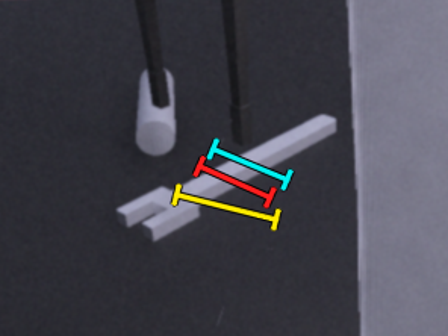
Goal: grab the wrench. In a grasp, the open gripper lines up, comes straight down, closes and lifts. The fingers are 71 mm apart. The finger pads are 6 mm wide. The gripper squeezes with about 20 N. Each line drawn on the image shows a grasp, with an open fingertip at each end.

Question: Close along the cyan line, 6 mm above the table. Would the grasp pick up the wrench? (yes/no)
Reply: yes
